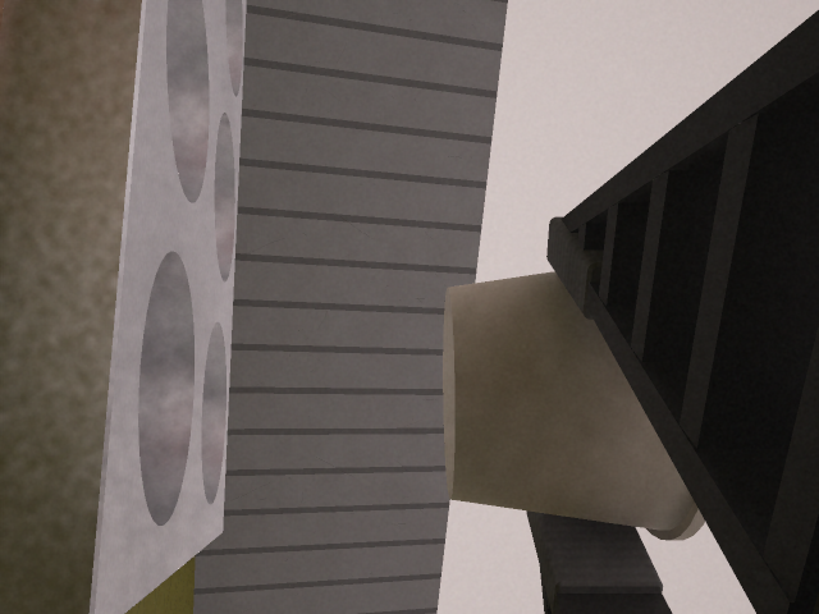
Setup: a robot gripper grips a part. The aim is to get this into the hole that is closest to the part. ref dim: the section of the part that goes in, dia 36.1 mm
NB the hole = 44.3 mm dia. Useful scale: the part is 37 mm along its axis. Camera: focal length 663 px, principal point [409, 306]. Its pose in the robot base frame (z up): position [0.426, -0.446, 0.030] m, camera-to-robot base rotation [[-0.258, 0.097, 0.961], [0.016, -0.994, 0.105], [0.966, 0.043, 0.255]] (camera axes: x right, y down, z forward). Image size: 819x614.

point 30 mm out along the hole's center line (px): [353, 385]

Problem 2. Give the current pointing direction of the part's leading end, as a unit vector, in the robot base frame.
[0.26, -0.02, -0.97]

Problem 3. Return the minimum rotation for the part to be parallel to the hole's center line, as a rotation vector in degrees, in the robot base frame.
[0, 9, 0]
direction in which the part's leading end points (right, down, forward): [-1.00, 0.00, 0.00]
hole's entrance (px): [172, 385]

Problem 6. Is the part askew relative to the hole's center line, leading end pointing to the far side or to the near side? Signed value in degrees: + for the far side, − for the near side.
9

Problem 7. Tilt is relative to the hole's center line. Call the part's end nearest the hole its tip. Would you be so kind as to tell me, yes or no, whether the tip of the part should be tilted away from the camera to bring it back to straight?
No
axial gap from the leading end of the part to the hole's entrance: 46 mm
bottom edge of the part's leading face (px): [449, 497]
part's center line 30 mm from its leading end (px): [621, 390]
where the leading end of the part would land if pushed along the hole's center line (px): [169, 391]

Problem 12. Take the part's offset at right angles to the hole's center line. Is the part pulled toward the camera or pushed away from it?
pulled

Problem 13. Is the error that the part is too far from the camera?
No
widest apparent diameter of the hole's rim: 274 px
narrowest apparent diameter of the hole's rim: 55 px
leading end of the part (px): [448, 391]

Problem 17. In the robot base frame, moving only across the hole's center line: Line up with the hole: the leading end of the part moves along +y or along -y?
+y
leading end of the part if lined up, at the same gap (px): [445, 385]
